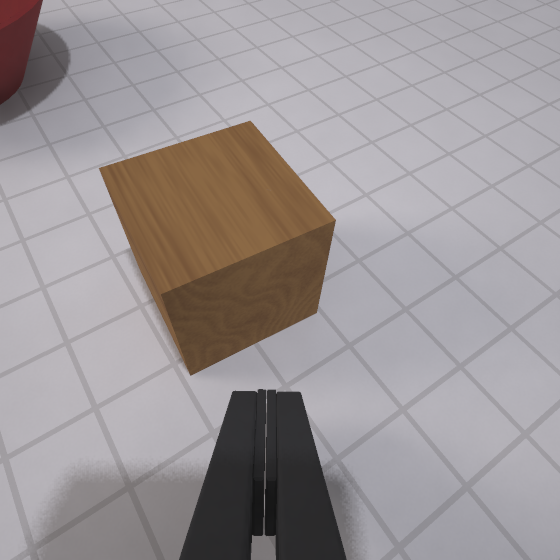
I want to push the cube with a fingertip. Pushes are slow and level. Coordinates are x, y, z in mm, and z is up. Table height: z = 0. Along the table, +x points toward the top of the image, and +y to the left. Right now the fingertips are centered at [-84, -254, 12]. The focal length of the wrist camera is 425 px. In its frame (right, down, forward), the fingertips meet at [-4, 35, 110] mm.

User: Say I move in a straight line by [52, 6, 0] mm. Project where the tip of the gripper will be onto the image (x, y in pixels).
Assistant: [251, 254]

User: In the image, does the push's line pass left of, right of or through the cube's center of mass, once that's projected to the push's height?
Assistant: Right of it

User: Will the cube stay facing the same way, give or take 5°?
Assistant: No

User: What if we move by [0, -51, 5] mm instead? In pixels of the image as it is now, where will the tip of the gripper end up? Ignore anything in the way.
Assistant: [467, 408]

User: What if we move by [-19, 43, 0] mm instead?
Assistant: [79, 491]

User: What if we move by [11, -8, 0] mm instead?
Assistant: [295, 371]
